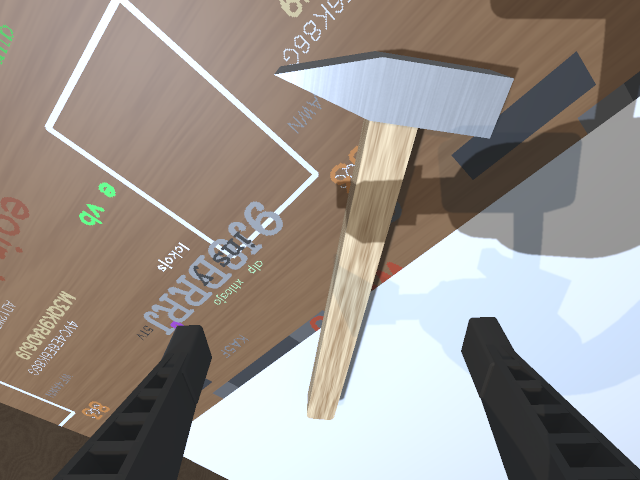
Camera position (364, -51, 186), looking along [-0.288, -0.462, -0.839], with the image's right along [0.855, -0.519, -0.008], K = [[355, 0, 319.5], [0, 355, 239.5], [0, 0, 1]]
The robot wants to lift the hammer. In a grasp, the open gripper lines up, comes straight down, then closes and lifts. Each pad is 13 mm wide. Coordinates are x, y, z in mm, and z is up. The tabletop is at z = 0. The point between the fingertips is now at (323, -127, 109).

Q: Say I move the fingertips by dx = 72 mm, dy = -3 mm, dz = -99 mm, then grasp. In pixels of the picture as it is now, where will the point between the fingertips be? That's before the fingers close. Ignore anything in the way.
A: (458, 132)

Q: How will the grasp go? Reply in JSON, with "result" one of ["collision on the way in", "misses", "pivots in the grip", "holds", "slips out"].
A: {"result": "collision on the way in"}

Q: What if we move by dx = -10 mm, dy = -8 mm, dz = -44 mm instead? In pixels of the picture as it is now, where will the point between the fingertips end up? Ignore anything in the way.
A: (320, 278)
